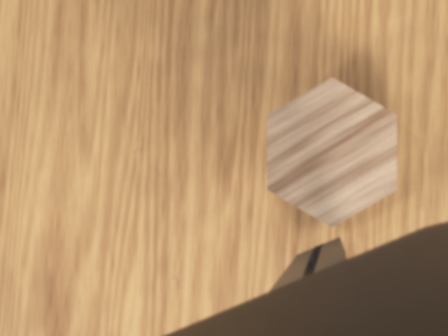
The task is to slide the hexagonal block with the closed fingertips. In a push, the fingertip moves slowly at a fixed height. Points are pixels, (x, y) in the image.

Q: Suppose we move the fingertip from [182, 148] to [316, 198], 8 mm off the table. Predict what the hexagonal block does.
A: It slides, and turns counterclockwise by about 40° (seen from above).
